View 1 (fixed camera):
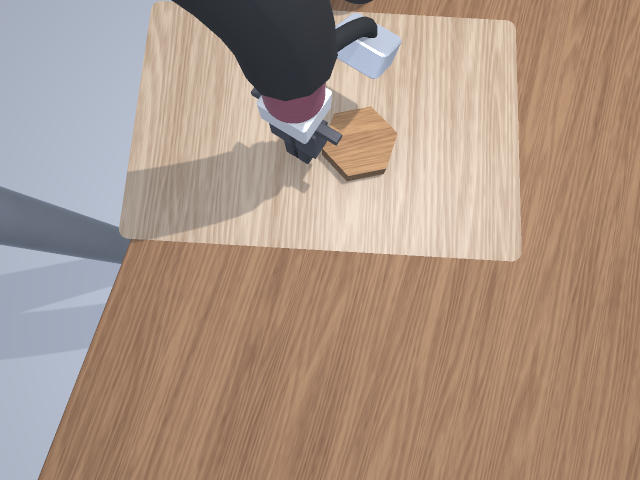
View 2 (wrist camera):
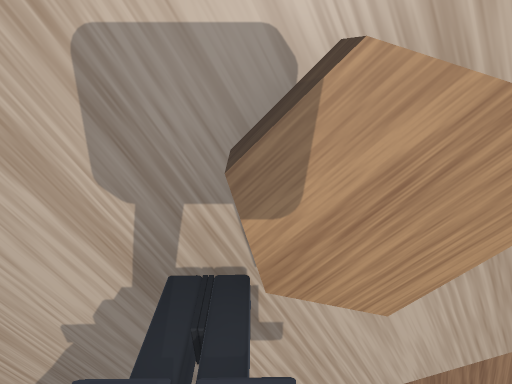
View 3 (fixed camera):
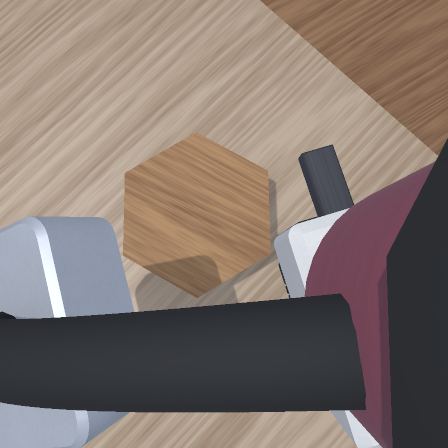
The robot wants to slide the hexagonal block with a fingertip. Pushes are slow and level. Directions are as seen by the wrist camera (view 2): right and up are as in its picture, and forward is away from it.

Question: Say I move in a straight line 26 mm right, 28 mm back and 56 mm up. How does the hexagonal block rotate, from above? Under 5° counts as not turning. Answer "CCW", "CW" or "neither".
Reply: CW

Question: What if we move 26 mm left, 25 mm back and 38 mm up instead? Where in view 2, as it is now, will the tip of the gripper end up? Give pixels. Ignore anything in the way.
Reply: (100, 181)

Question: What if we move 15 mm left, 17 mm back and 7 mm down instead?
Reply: (149, 333)

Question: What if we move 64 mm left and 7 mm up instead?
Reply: (33, 270)
